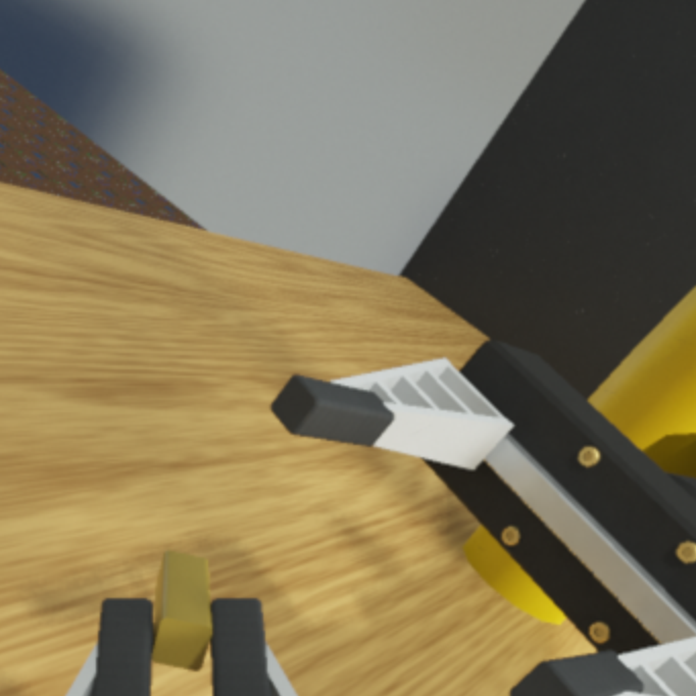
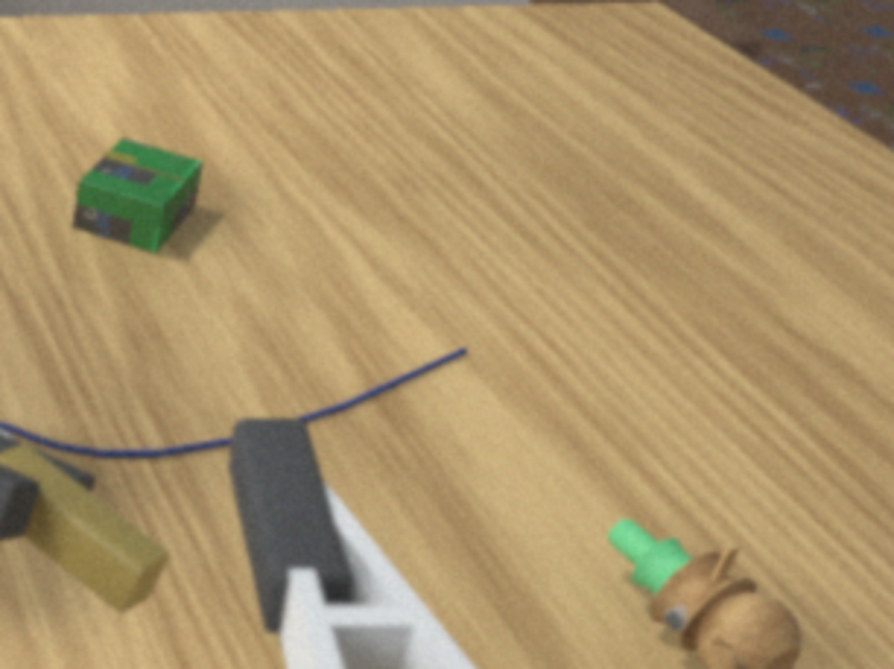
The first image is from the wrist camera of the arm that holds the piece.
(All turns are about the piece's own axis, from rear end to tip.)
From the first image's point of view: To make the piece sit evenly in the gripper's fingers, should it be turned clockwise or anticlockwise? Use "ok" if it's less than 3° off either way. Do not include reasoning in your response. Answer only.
anticlockwise
